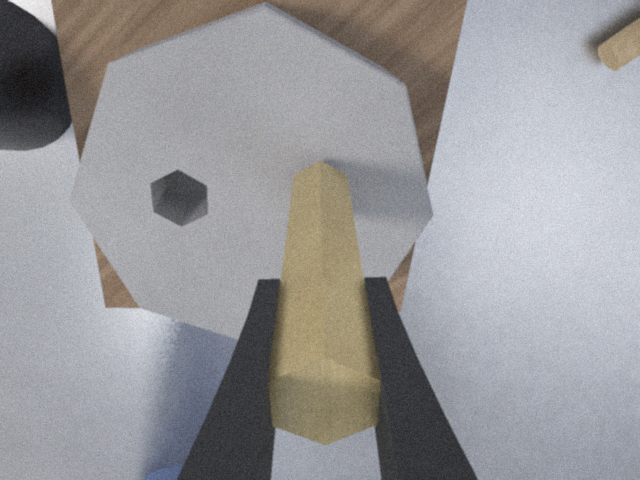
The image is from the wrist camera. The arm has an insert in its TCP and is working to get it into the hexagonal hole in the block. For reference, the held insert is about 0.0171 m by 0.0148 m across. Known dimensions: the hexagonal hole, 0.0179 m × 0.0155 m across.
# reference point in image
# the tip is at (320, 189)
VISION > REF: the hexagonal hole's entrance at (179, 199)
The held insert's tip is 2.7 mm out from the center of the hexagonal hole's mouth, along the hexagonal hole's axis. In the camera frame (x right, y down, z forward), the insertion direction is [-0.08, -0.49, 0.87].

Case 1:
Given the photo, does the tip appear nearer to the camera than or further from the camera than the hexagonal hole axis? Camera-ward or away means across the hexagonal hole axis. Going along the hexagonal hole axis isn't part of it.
nearer
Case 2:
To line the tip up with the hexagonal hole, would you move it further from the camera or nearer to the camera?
further
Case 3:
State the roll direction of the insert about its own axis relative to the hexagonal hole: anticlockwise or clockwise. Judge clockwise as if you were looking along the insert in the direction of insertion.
anticlockwise
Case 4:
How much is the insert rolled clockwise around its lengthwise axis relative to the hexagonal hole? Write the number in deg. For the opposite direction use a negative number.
-5.9
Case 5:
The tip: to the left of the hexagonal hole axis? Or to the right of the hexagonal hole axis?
right
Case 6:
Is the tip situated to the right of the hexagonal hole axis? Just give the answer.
yes
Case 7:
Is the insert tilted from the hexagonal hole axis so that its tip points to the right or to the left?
right
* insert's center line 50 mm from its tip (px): (322, 292)
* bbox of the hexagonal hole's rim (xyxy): [150, 170, 208, 225]
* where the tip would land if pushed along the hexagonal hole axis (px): (319, 185)
